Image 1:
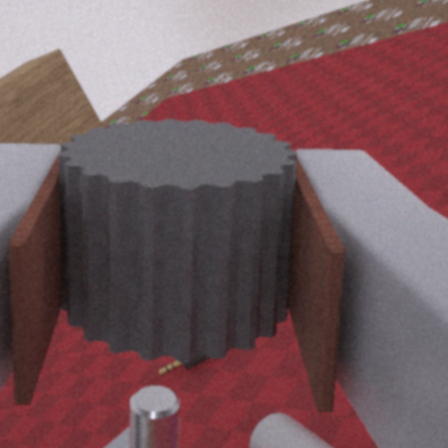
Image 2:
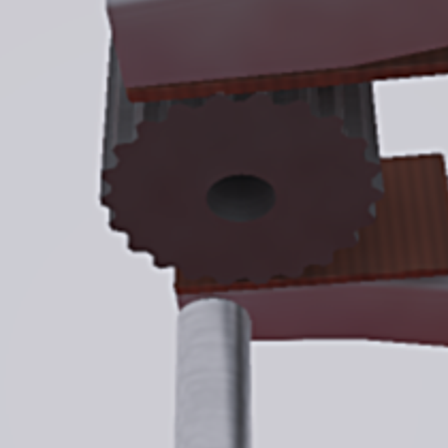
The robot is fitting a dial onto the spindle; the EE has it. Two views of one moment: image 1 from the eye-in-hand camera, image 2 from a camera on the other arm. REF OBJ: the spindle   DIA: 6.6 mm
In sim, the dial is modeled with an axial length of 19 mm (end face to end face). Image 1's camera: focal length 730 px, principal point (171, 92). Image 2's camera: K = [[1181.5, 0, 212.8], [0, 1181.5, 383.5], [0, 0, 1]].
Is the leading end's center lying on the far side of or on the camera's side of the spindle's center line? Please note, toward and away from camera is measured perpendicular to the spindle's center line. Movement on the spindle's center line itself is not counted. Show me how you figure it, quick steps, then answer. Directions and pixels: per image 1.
Image 1: leading end at (175, 298), spindle at (155, 398)
Image 2: leading end at (241, 198), spindle at (213, 316)
Let g be the gap along the axis, d the offset away from image 1's camera, and s the offset to the right in image 1
s ≈ 2.3 mm
In image 1 it looks 11.4 mm out along the axis: 0.82 g + 0.57 d - 0.01 s = 11.4
In image 2 it looks 2.7 mm across the axis (right is positive): -0.99 d + 0.1 s = 2.7
Solving: g = 15.7 mm, d = -2.5 mm
Answer: camera's side
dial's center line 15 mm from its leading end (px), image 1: (177, 182)
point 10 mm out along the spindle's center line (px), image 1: (156, 329)
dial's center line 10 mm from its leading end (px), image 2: (239, 124)
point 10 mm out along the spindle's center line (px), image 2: (213, 229)
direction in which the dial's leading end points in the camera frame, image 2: [0.00, 0.84, -0.54]
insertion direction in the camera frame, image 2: [0.00, 0.84, -0.54]
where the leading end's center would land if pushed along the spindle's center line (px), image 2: (243, 329)
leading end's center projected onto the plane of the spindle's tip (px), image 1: (173, 410)
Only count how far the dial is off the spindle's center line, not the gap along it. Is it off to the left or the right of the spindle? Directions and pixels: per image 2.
right
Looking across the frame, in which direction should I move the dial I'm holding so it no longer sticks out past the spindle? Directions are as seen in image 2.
To the left.
